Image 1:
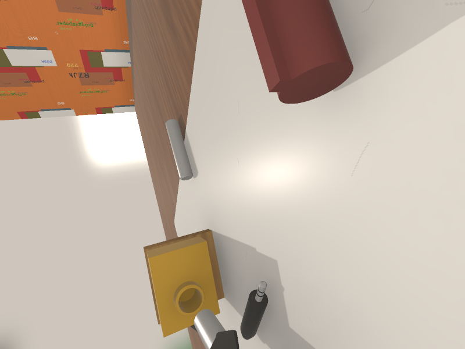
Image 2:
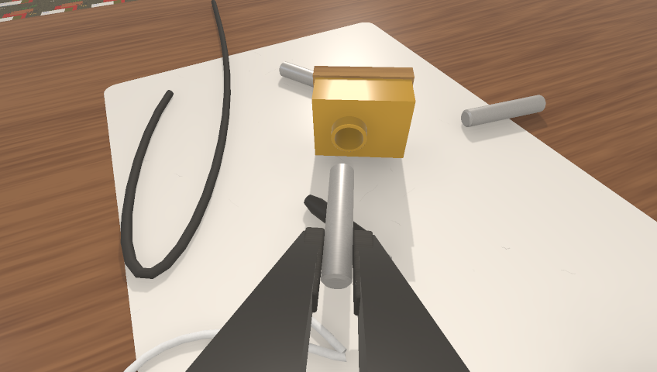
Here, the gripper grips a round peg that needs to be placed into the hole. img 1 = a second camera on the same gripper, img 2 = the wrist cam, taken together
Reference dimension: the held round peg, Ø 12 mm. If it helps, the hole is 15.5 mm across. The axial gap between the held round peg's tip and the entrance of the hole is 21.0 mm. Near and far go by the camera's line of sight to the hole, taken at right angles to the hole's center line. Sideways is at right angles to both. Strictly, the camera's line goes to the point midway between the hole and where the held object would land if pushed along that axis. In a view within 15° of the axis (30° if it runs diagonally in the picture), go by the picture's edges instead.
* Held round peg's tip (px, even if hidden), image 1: (203, 319)
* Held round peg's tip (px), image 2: (342, 170)
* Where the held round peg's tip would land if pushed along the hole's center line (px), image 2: (343, 141)
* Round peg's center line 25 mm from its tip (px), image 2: (340, 210)
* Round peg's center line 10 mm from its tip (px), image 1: (209, 328)
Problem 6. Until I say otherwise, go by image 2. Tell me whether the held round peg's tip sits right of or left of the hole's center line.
Left
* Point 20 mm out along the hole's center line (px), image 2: (348, 165)
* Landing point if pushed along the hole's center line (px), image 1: (194, 303)
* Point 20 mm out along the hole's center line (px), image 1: (198, 314)
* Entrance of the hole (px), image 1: (190, 300)
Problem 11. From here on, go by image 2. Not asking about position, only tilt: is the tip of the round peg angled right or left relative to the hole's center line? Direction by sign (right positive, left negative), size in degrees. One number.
0
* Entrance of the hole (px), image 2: (348, 139)
